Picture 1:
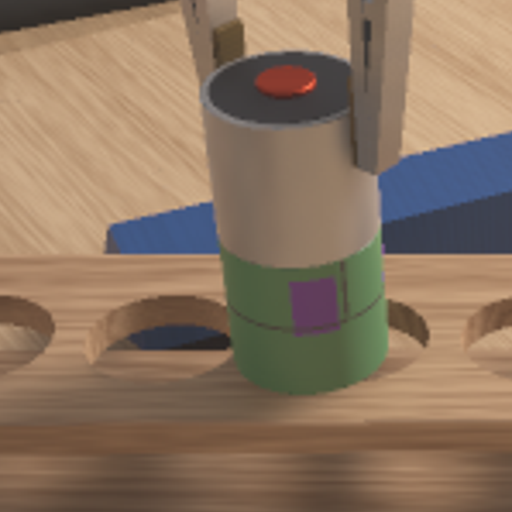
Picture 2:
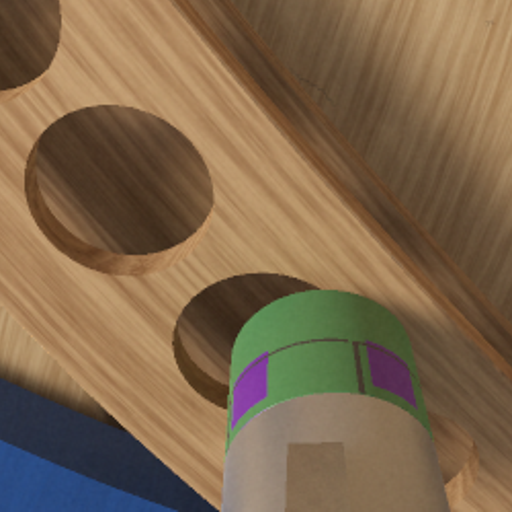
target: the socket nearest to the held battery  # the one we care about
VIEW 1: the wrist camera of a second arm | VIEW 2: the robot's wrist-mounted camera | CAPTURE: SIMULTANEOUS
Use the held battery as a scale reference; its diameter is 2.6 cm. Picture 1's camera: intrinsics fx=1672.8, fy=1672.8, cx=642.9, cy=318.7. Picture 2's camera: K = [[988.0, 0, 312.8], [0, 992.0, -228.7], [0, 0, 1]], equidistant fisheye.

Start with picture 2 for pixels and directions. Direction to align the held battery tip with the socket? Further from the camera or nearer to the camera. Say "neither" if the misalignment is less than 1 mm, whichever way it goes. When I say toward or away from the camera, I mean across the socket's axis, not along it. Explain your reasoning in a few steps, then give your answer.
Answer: Picture 2: tip at [322, 362], socket at [264, 348]
Picture 1: tip at [311, 349], socket at [352, 337]
Let g be the gap along the axis, d the offset away from picture 2's camera, and s the offset to the right in picture 2
s ≈ 8.3 mm
In picture 2 it looks 1.6 mm out along the axis: 0.56 g + 0.83 d - 0.04 s = 1.6
In picture 1 it looks -1.7 mm out along the axis: 0.82 g + 0.4 d - 0.4 s = -1.7
Solving: g = 1.3 mm, d = 1.5 mm
Answer: Nearer

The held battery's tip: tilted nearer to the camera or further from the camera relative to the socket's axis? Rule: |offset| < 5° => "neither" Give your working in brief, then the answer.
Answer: Tip at [322, 362]
10 mm back along its center line: [325, 401]
If it were straight, that would be at [323, 402]
The difference has a component of 0.2 px nearer to the camera
At about 5.56 px/mm, that's 0.2 / 5.56 = 0.0 mm
Its back end leans asin(0.0 / 10) = 0° that way
Answer: neither
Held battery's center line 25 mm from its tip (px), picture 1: [299, 225]
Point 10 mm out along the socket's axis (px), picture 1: [349, 288]
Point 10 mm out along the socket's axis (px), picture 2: [262, 387]
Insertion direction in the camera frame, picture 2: [-0.02, -0.02, 1.00]
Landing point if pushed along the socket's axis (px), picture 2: [321, 357]
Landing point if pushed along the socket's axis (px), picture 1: [312, 355]

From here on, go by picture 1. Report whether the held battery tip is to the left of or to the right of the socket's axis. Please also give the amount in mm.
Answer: 7.0 mm left
